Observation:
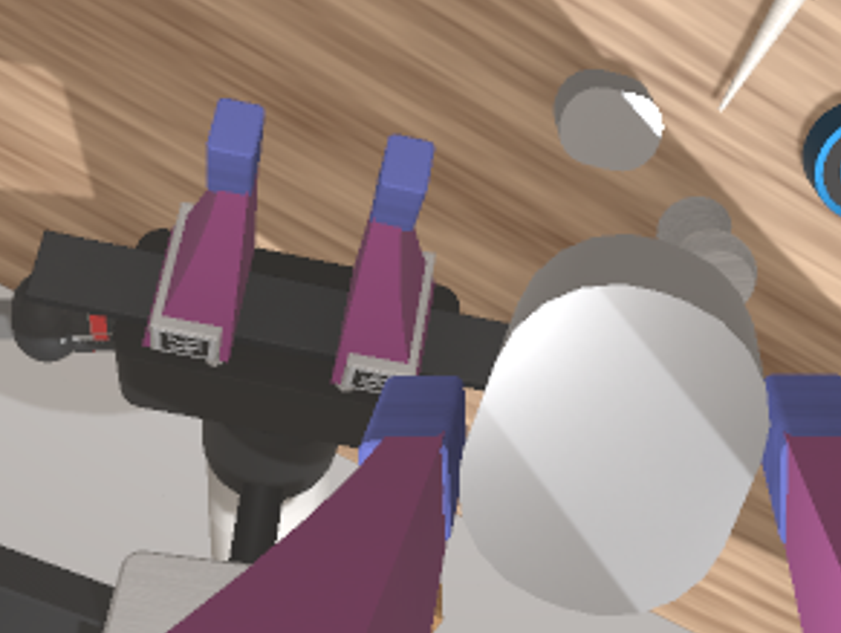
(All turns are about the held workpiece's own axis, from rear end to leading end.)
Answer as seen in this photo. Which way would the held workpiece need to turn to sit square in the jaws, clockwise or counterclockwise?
counterclockwise
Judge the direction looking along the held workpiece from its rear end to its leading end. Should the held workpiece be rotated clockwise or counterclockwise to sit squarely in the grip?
counterclockwise
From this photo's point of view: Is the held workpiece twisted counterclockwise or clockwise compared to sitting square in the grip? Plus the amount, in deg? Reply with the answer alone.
clockwise, 21.3 deg
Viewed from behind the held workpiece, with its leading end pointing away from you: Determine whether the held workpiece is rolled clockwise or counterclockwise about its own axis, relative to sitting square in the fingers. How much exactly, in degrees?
clockwise, 21.3 deg
